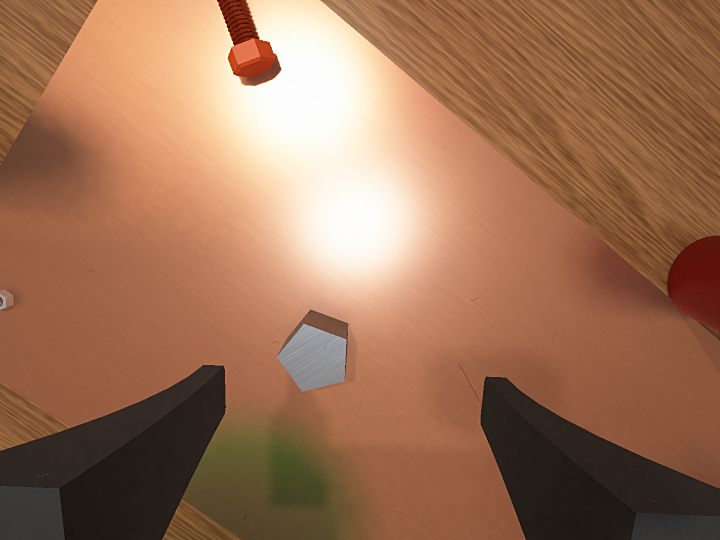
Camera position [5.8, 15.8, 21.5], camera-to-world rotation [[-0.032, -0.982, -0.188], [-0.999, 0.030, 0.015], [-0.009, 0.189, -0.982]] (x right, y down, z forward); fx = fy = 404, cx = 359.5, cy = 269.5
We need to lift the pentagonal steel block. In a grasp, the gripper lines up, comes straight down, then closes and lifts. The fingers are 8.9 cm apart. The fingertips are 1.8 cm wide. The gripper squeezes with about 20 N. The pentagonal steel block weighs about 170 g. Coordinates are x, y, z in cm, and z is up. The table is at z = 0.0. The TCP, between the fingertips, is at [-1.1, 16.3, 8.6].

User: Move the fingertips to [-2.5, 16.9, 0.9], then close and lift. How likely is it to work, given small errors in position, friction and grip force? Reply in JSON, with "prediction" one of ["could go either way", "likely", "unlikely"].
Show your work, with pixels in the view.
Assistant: Open fingertips: [264, 344] and [429, 351]
Their height above the table: 0.9 cm
Way in: clear.
The fingers overlap it by 1.6 cm from their tips.
Width at the pads: 3.4 cm
Once gripped, the pads press on it head-on.
Weight: about 170 g
Center of mass: [317, 349], 0.1 cm horizontally from the middle of where it's gripped
The pads can hold that.
Answer: {"prediction": "likely"}

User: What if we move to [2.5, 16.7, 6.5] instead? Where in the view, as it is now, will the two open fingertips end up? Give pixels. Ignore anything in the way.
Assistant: [224, 274] and [457, 284]

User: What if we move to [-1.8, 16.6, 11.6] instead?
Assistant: [181, 463] and [500, 476]

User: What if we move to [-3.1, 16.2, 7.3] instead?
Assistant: [245, 420] and [474, 430]

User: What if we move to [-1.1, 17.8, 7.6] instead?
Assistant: [195, 376] and [434, 386]

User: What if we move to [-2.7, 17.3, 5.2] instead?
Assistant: [233, 386] and [436, 395]

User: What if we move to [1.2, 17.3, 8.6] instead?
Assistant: [190, 327] and [455, 338]
